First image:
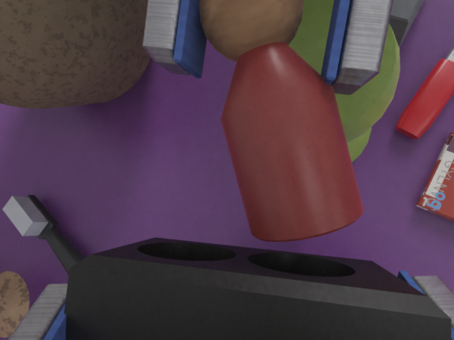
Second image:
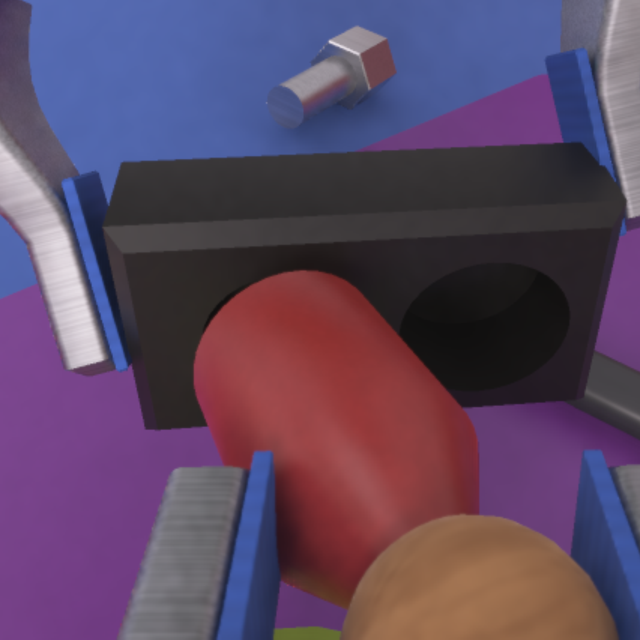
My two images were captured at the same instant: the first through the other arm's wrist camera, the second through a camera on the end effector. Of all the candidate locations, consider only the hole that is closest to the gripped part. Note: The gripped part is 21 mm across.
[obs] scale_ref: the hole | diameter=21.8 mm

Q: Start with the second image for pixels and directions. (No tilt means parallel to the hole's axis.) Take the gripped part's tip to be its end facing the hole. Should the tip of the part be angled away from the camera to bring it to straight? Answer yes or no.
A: no
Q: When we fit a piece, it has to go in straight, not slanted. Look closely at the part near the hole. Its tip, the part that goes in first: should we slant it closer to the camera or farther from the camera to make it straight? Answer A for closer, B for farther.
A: A
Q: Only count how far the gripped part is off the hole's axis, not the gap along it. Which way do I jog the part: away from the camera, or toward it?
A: away
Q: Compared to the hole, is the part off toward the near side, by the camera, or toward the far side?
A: Toward the near side, 7 mm.
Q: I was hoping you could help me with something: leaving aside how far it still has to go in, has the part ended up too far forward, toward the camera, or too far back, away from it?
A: forward
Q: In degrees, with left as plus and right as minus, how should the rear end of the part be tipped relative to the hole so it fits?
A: +17°
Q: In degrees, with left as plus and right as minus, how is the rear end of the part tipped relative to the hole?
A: -17°
